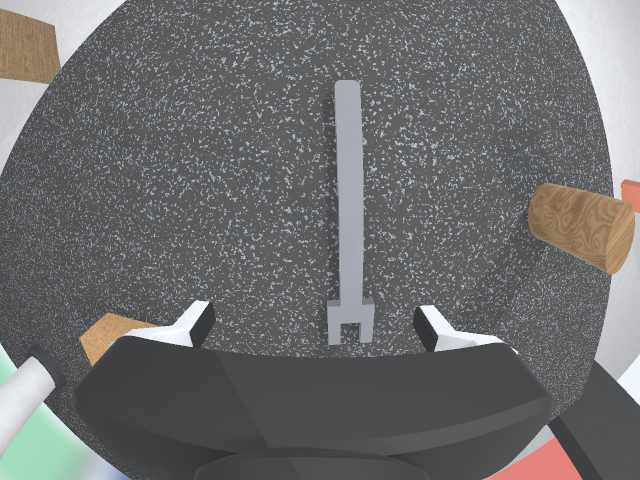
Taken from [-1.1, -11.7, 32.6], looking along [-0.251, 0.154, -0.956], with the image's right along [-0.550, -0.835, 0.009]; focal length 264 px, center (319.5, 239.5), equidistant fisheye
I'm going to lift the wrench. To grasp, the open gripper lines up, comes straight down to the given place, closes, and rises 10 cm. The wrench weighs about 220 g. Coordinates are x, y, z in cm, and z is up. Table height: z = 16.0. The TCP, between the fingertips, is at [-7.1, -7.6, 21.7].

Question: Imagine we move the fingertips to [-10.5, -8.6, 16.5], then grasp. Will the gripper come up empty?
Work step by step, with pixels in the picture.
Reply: Open fingertips: [280, 300] and [420, 300]
Their height above the table: 0.5 cm
Way in: clear.
The fingers overlap it by 0.4 cm from their tips.
Width at the pads: 3.3 cm
Once gripped, the pads press on it head-on.
Weight: about 220 g
Center of mass: [350, 238], 4.8 cm horizontally from the middle of where it's gripped
The pads can hold that.
Answer: No.

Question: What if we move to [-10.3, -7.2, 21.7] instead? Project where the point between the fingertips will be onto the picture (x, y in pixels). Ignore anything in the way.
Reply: [340, 359]

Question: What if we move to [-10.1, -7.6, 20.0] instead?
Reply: [343, 335]

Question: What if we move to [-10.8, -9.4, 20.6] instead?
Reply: [376, 335]

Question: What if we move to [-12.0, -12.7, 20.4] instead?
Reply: [432, 316]
